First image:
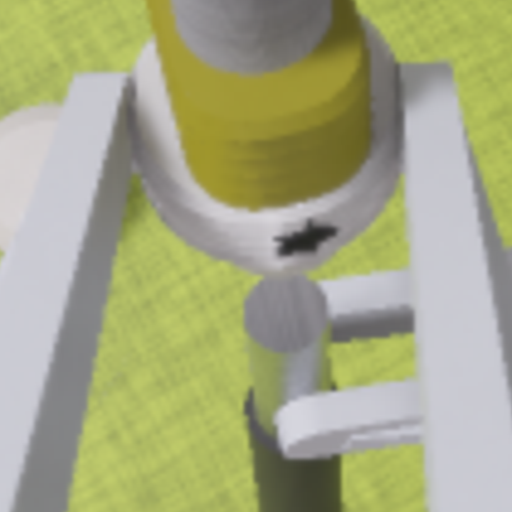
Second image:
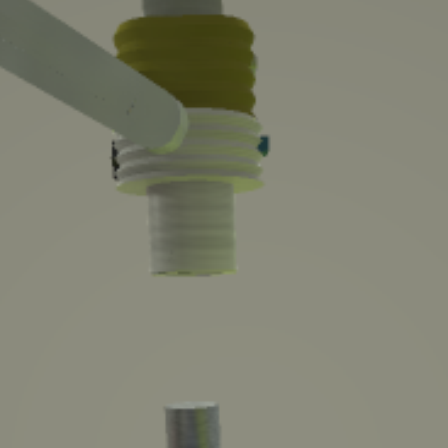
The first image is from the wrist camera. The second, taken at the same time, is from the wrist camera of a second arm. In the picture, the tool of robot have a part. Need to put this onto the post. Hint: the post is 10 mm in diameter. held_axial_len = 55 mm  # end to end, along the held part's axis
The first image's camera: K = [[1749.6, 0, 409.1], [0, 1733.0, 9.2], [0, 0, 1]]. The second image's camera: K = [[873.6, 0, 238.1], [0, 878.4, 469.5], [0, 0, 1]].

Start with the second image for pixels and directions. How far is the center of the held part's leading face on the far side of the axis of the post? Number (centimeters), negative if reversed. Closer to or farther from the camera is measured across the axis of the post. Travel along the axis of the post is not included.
0.0
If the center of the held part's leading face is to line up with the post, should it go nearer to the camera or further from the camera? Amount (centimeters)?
0.0 cm
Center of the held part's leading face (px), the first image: [280, 211]
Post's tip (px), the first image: [286, 311]
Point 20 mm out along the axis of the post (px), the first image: [280, 239]
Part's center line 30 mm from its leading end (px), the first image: [261, 67]
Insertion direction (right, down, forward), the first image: [-0.03, 0.53, 0.85]
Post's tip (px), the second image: [191, 404]
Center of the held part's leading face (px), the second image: [193, 274]
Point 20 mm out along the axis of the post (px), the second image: [185, 293]
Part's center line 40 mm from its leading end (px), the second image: [183, 32]
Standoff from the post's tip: 2.3 cm
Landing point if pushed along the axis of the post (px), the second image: [200, 404]
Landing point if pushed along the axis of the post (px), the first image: [286, 298]
